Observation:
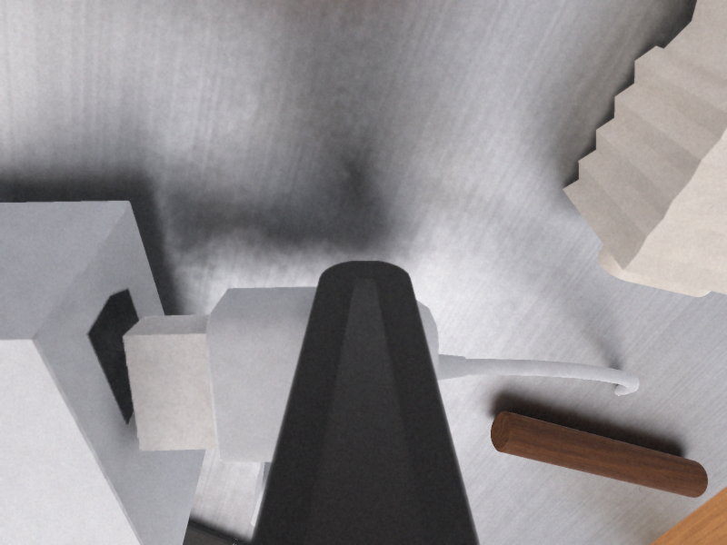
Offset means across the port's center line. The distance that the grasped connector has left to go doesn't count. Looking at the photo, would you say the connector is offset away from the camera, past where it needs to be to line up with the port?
Yes
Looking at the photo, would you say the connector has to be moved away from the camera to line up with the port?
No
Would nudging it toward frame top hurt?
No
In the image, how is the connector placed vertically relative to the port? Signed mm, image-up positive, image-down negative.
-4.3 mm
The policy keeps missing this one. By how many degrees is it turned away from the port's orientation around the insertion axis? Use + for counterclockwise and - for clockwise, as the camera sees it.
-21°
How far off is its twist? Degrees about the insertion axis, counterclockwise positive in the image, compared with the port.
-21
